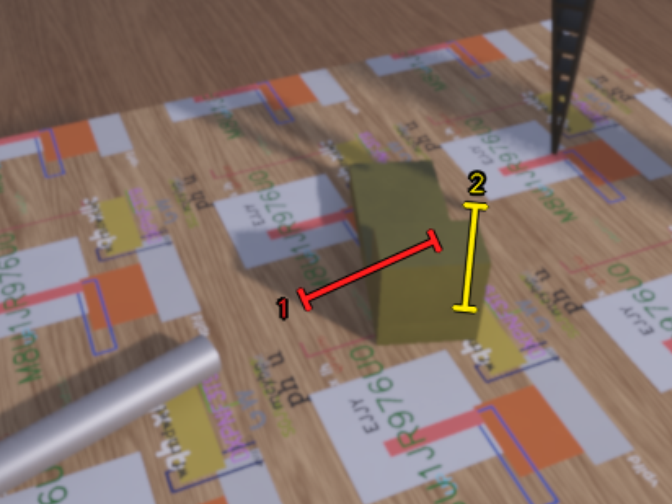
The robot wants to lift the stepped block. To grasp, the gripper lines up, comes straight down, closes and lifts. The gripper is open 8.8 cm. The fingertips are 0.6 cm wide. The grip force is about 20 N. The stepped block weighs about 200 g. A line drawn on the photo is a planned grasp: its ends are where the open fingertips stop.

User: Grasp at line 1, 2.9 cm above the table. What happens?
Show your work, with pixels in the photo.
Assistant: Open fingertips: (304, 299) and (434, 240)
Way in: clear.
The fingers overlap it by 3.0 cm from their tips.
They only catch its edge, so the first finger pushes it aside.
Answer: A finger catches its edge, and pushes it aside.
